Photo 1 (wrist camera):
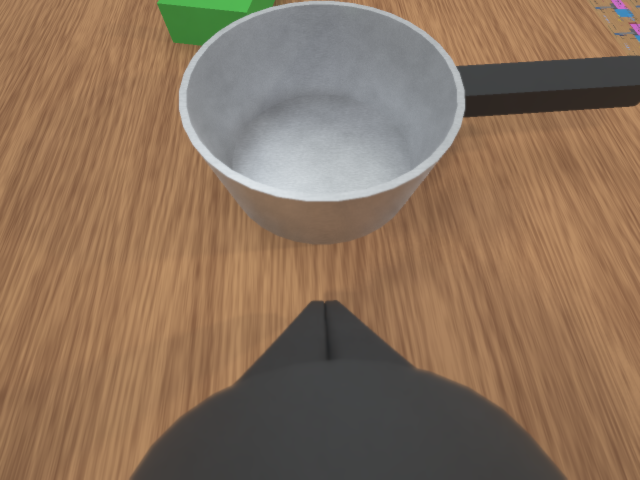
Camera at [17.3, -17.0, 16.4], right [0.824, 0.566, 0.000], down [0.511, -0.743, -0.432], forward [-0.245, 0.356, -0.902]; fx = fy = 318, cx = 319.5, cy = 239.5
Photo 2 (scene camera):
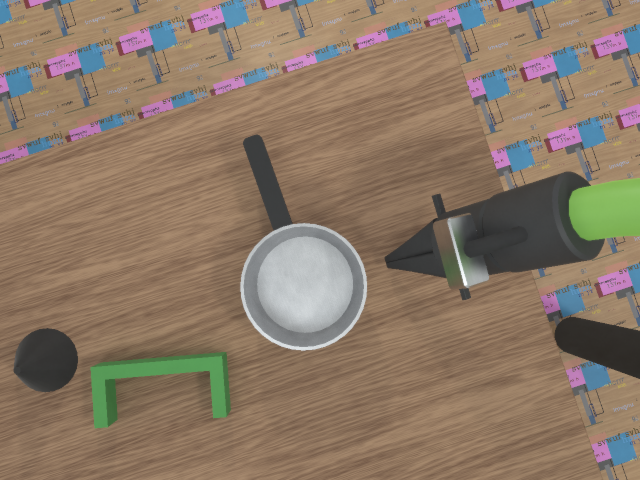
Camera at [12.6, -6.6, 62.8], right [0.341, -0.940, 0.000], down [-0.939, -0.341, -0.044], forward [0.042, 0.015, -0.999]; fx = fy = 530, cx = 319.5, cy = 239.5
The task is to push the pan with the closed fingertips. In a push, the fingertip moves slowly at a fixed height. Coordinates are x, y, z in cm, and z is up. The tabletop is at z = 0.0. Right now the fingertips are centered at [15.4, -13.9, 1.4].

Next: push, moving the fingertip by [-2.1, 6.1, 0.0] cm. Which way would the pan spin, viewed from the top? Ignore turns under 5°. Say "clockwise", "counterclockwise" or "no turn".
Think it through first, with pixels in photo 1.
The push goes from [324, 306] to [355, 196].
In photo 1, it goes mostly up.
The center of mass is at [333, 135]. Projected to the push's height, it's at [332, 144].
The push's line passes right of the center of mass.
Pushing up, right of the center of mass, turns it counterclockwise.
Answer: counterclockwise

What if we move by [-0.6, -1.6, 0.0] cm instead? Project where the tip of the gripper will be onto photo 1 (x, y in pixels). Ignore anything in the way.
[293, 328]

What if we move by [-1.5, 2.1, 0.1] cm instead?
[323, 255]
